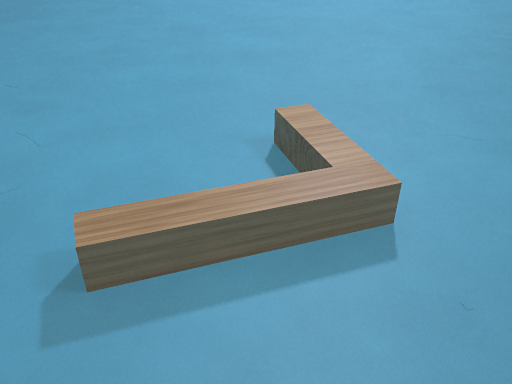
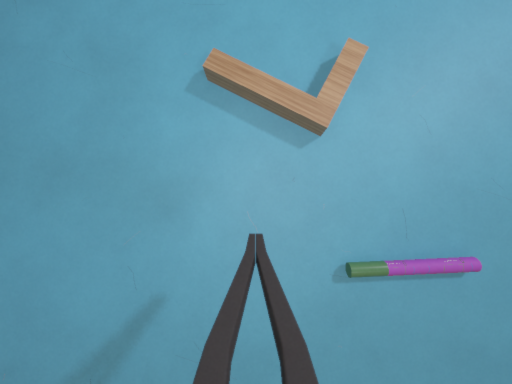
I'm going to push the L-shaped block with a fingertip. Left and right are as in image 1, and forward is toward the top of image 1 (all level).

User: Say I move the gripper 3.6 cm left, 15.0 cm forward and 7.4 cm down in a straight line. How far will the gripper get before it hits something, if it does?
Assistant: About 15.6 cm
